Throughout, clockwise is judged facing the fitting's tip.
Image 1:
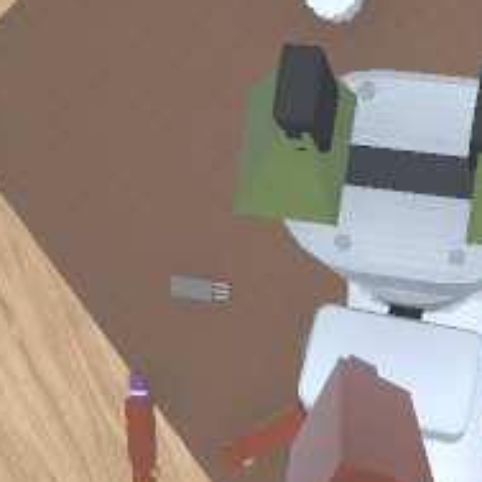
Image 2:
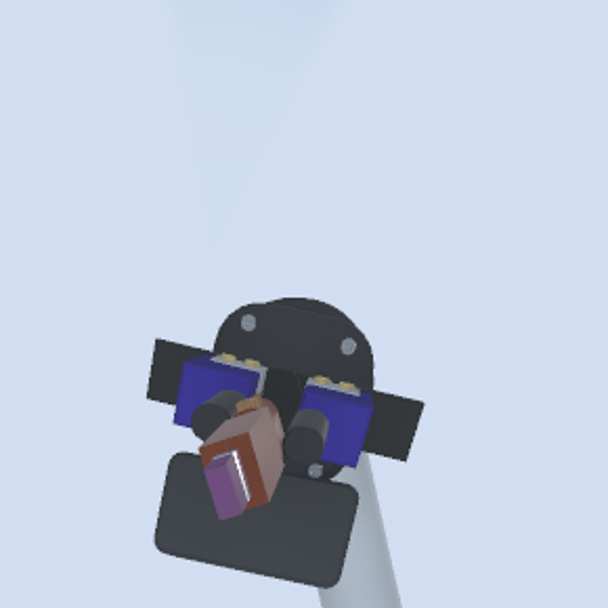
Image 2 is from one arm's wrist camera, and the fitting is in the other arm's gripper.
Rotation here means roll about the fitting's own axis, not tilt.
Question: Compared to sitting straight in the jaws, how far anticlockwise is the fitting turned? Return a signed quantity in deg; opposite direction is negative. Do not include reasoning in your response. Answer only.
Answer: 30
